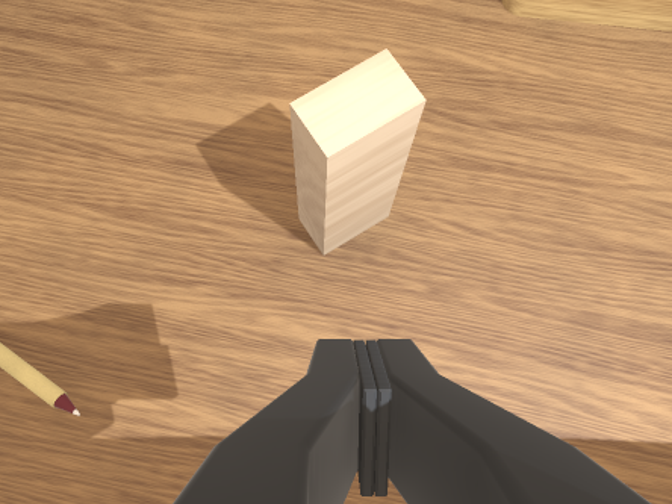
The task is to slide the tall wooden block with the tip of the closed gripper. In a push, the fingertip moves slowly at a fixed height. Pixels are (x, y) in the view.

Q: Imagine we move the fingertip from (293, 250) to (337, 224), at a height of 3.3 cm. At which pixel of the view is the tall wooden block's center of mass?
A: (349, 171)

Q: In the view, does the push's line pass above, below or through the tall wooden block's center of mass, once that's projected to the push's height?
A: Below it

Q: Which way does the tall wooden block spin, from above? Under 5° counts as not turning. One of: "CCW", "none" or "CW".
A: CCW
